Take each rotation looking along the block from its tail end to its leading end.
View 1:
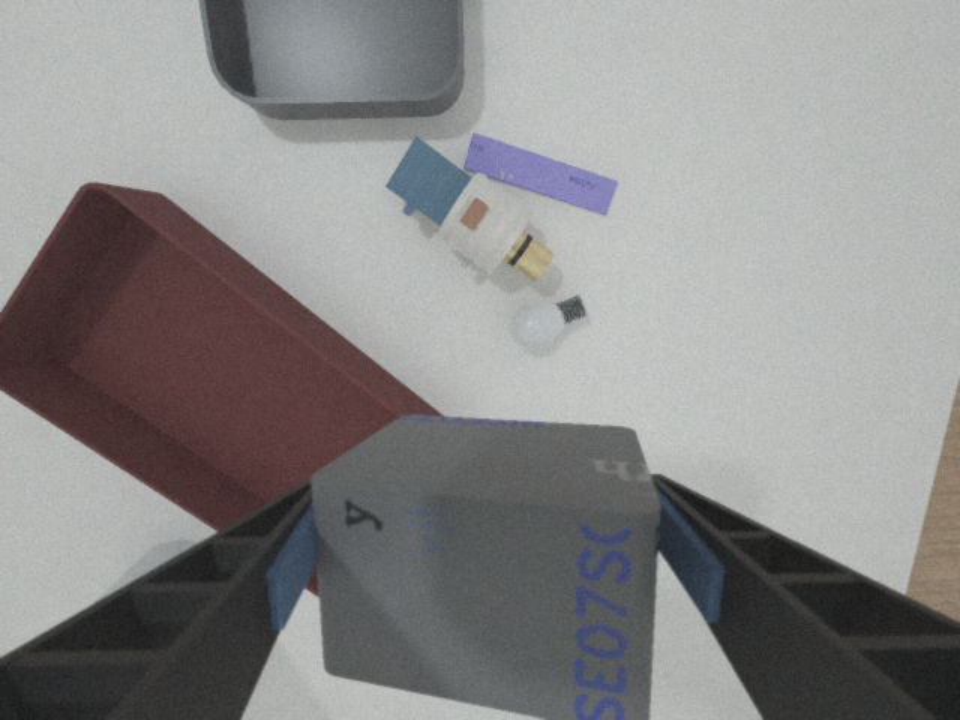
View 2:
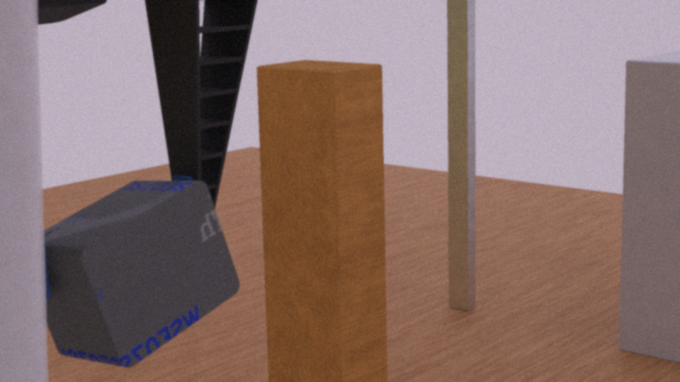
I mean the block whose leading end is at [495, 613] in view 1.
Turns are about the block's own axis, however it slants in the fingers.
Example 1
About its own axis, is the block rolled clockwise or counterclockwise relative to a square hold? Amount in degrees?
clockwise, 15 degrees
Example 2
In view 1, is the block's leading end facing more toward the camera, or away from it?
away
